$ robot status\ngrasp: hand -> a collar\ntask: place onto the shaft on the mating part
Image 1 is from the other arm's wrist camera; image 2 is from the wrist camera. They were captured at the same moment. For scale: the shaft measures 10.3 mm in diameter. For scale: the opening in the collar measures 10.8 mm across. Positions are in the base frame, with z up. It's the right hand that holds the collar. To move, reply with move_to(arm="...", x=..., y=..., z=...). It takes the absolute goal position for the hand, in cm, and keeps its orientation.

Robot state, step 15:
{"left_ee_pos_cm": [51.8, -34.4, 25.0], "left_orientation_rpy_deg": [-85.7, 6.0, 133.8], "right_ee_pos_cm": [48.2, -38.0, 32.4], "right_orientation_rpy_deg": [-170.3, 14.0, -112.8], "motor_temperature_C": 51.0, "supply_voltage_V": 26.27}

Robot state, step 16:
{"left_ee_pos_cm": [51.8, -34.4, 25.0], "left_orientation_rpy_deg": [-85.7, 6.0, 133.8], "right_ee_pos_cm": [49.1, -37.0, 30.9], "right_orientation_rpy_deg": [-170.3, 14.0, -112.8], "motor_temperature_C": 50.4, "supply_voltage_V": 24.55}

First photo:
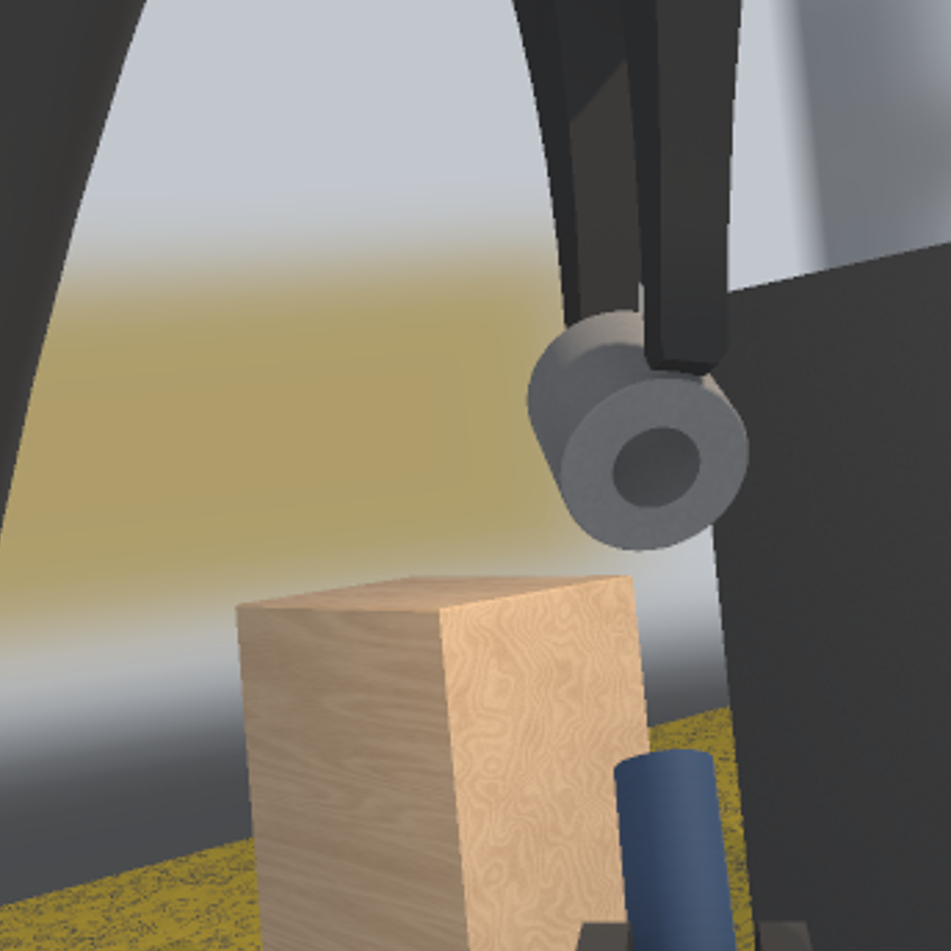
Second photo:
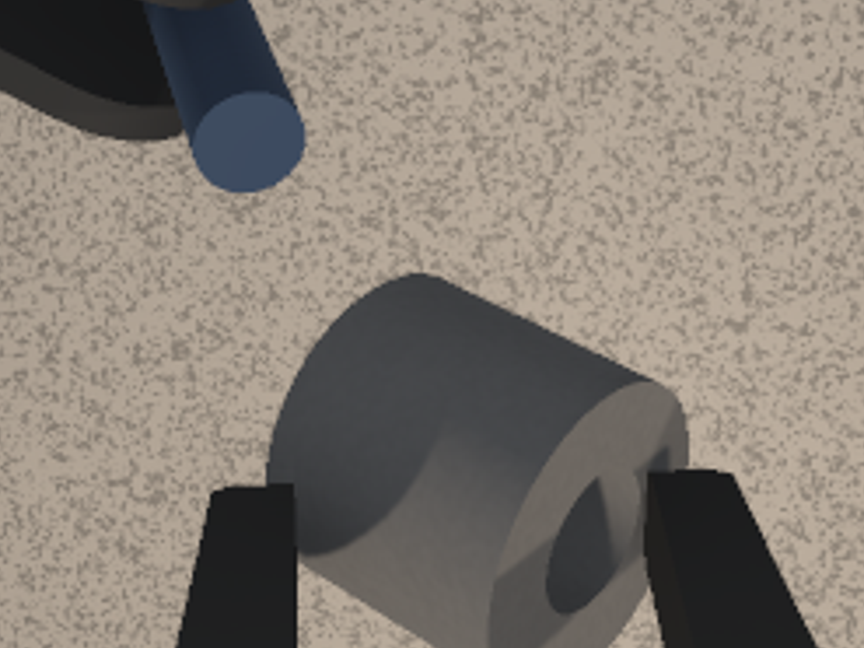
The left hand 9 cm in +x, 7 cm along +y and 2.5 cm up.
move_to(arm="left", x=60.8, y=-27.4, z=27.5)
